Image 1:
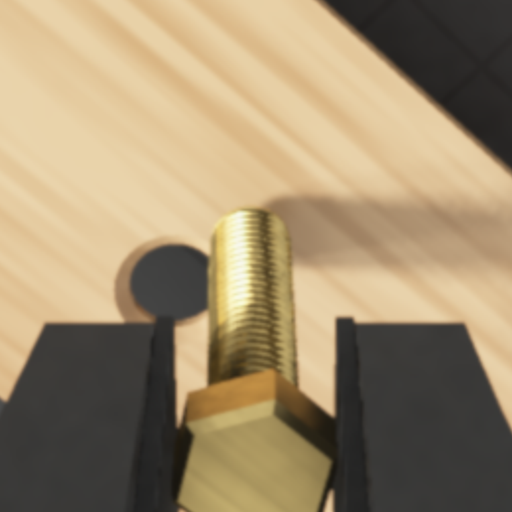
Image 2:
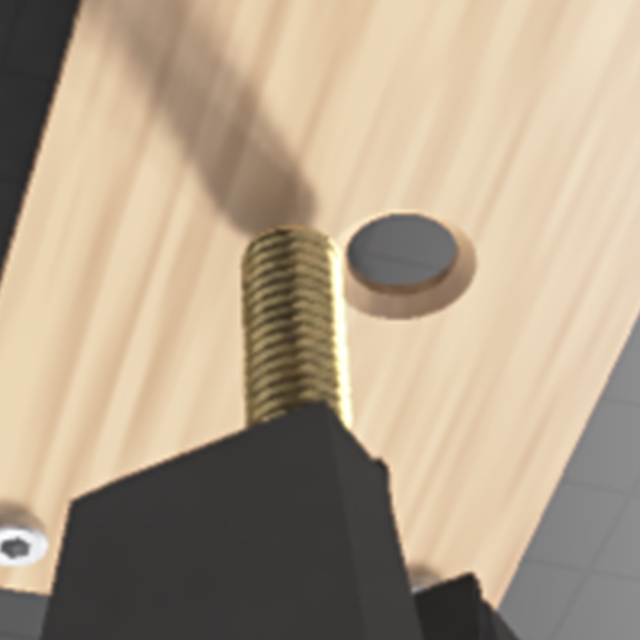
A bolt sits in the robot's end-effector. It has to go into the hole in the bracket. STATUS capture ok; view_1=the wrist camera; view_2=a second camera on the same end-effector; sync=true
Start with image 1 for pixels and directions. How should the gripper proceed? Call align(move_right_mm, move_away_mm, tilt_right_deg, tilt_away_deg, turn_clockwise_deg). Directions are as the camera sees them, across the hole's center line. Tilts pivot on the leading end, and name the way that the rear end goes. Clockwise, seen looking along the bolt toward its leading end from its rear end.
align(-5.6, 4.7, 2, -1, 0)
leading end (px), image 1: [250, 240]
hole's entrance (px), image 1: [175, 291]
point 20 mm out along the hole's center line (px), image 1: [177, 427]
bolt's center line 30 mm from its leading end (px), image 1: [254, 464]
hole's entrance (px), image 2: [402, 266]
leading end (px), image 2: [289, 258]
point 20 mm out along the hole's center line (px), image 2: [415, 524]
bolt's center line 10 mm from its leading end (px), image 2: [295, 384]
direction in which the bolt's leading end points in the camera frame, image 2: [-0.11, -0.59, 0.80]
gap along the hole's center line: 1.8 mm
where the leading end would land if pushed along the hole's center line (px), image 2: [289, 236]
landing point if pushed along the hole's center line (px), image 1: [249, 230]

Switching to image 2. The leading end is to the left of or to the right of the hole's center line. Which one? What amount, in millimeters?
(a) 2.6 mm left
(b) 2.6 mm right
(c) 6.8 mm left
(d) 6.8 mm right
c
